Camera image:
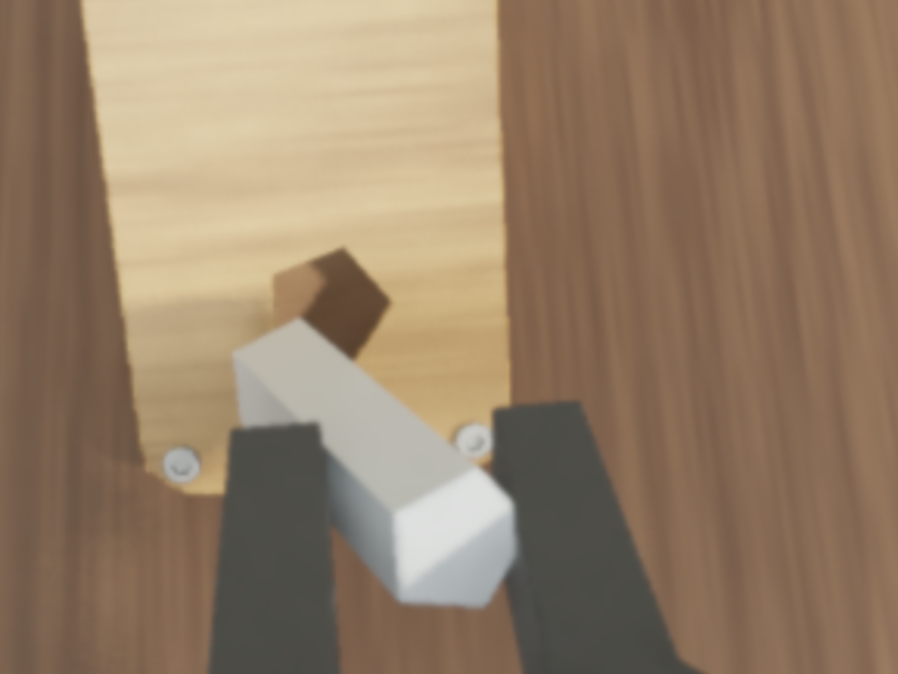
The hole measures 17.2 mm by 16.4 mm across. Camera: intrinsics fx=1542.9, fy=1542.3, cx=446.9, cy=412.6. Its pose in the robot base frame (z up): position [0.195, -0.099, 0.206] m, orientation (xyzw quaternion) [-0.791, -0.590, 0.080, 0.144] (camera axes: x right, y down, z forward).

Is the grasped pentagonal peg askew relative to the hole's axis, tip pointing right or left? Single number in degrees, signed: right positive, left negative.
-18
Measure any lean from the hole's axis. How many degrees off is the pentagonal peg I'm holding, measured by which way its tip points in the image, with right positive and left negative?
-18°
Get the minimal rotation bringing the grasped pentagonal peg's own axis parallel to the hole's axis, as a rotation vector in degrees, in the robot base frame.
[13, -1, -12]
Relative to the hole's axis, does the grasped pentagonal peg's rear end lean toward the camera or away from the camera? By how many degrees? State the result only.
2 degrees toward
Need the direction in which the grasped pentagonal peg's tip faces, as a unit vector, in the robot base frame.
[-0.66, -0.18, -0.73]
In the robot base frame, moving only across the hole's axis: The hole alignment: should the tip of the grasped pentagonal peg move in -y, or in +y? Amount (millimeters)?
6.9 mm +y
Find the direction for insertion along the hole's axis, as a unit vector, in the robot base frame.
[-0.65, 0.13, -0.75]
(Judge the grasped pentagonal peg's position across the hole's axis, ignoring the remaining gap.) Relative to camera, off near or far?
Far
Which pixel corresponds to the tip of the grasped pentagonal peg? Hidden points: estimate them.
[284, 377]
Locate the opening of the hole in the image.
[328, 308]
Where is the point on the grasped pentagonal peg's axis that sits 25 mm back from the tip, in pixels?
[351, 441]
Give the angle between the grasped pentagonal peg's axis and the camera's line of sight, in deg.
25
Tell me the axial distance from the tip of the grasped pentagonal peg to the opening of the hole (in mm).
13.3
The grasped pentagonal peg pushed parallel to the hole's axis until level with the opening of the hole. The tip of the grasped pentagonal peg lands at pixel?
[284, 342]
